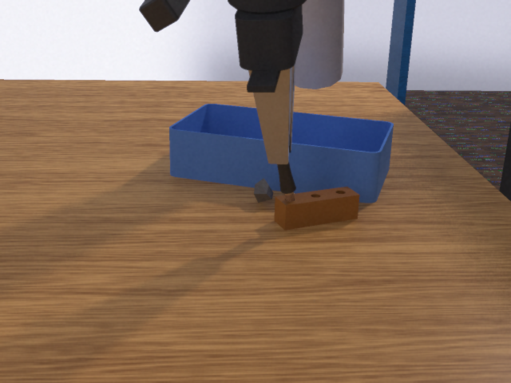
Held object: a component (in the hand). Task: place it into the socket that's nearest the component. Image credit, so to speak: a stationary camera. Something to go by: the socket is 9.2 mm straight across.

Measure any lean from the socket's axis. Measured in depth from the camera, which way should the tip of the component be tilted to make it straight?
Toward the camera
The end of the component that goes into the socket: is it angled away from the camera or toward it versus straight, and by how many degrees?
Away from the camera, 15°
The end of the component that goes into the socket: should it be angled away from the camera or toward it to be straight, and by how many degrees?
Toward the camera, 15°
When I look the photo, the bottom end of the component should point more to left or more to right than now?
left
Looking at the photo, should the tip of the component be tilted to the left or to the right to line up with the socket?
To the left.
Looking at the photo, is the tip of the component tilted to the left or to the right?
To the right.
